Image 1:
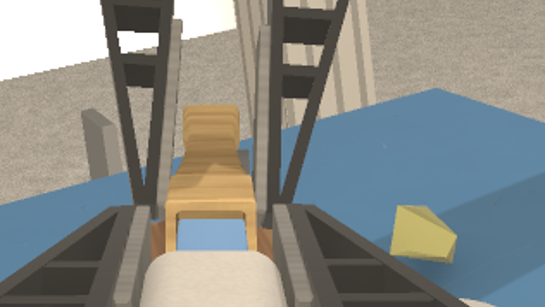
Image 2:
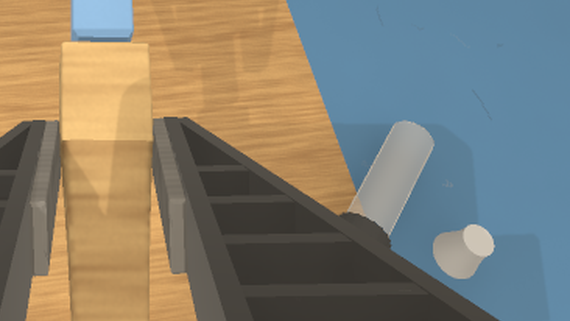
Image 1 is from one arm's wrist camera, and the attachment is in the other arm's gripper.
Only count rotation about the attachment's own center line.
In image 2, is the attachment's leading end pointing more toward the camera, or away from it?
away

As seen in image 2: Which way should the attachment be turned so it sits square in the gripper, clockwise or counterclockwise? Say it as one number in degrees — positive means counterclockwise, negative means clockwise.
5

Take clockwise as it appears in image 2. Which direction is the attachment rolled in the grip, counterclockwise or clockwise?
clockwise
